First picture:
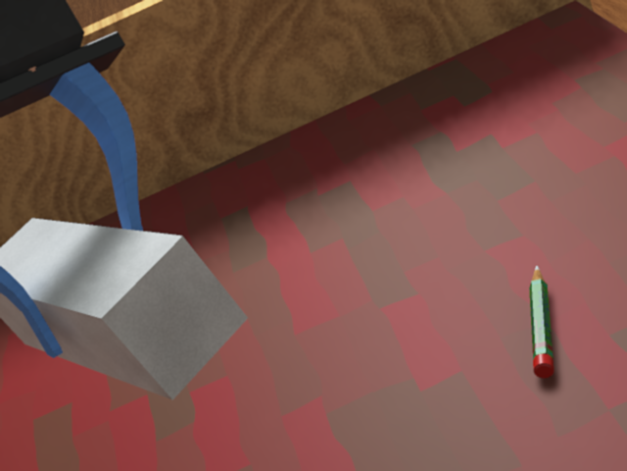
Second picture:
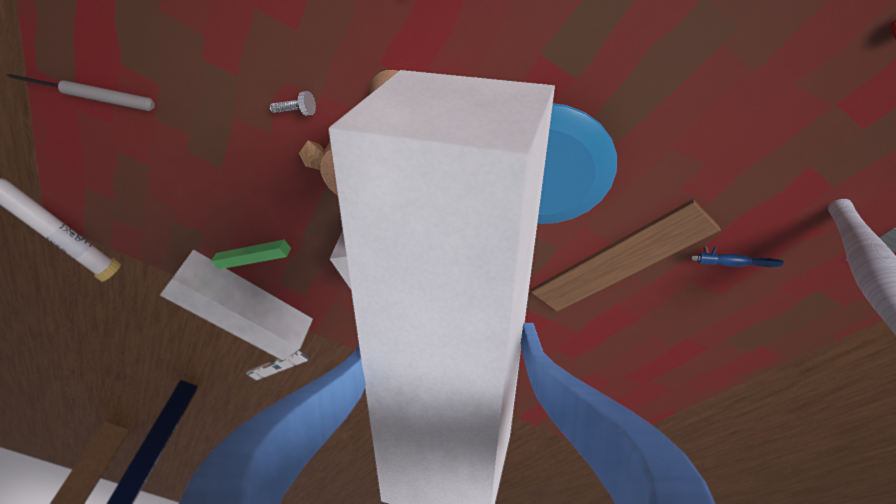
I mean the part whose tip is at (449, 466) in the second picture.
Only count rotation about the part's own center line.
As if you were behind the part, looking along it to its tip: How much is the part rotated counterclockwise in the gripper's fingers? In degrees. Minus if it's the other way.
-16.1

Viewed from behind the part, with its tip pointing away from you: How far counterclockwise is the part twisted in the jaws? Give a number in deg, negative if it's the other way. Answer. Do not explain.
-16.1

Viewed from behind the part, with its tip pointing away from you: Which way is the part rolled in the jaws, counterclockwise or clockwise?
clockwise
